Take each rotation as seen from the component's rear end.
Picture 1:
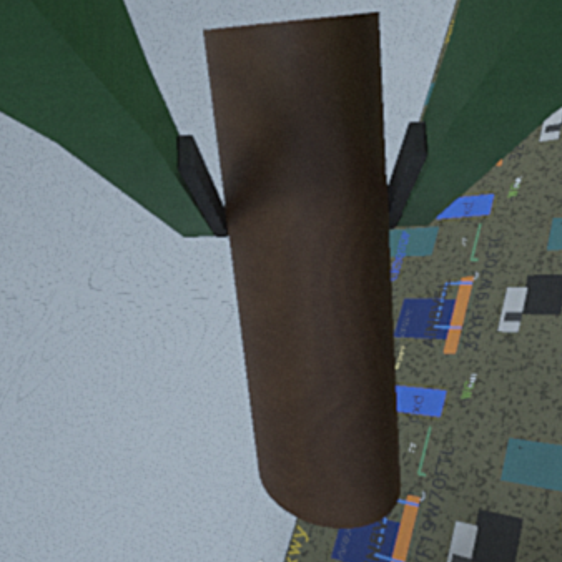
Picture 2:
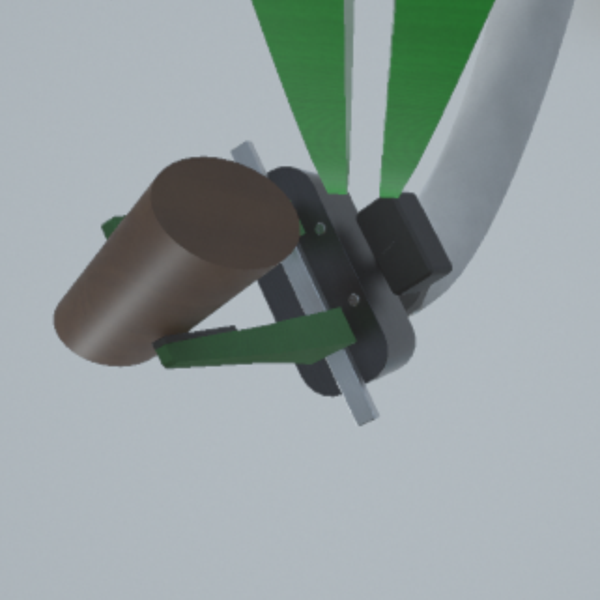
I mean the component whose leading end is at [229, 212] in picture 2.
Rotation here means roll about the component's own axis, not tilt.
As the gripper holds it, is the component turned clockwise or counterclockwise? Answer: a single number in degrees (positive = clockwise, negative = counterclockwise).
-26

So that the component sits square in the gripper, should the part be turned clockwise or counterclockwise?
clockwise

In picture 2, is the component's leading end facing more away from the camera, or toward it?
toward
